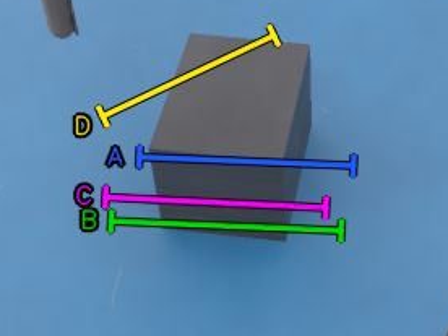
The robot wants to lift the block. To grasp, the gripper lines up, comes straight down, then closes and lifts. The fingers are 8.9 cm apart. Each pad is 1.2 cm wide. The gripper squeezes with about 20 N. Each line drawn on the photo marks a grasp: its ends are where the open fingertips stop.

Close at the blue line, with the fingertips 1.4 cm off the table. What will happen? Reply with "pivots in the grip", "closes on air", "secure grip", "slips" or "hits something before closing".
secure grip
